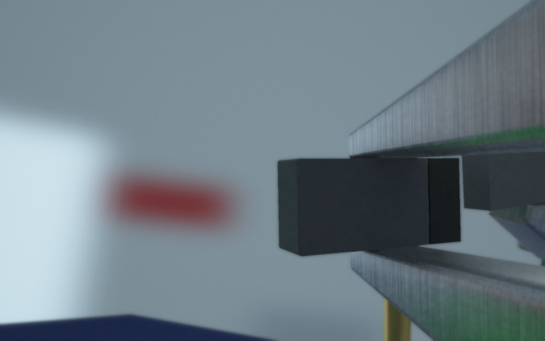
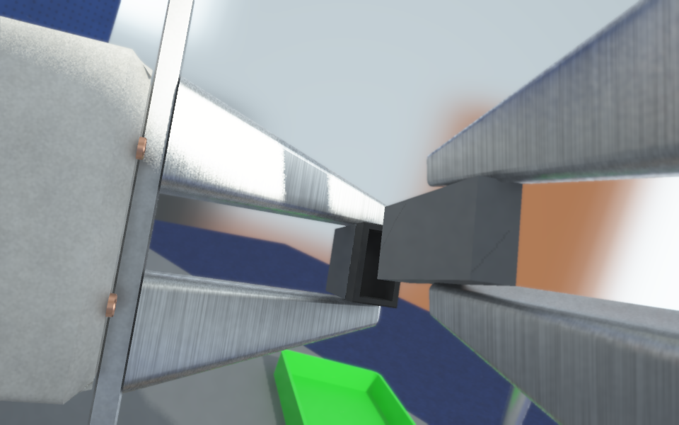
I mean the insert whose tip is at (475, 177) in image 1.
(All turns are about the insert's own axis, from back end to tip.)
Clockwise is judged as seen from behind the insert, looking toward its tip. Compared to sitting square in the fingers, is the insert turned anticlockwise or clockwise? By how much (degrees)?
10 degrees clockwise
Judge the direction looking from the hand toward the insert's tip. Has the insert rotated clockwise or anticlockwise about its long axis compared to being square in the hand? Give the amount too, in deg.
10 degrees clockwise
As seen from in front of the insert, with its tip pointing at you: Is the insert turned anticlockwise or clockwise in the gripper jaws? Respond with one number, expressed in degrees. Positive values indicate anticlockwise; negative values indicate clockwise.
+10
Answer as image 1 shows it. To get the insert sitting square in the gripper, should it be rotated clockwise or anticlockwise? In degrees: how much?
10 degrees clockwise
